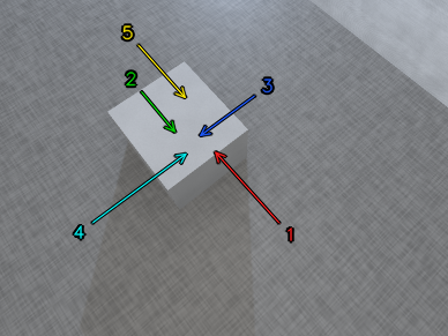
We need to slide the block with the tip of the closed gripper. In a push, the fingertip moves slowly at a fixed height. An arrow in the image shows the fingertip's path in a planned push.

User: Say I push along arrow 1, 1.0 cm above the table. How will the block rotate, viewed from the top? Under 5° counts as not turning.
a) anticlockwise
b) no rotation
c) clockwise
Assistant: a
